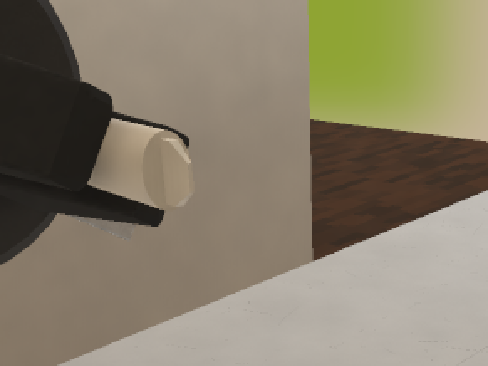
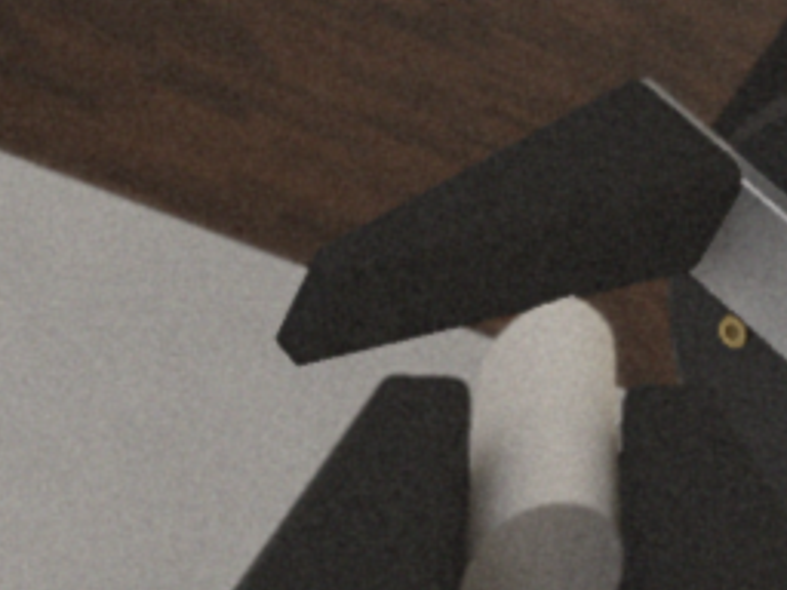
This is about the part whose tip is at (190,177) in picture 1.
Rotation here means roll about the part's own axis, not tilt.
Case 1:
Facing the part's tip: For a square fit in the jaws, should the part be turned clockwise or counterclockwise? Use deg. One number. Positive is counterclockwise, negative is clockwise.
-30.2

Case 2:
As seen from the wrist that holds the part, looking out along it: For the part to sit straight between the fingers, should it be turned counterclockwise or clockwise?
Counterclockwise

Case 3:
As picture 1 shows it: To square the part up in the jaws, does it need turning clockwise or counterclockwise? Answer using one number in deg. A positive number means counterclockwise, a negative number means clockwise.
-30.2
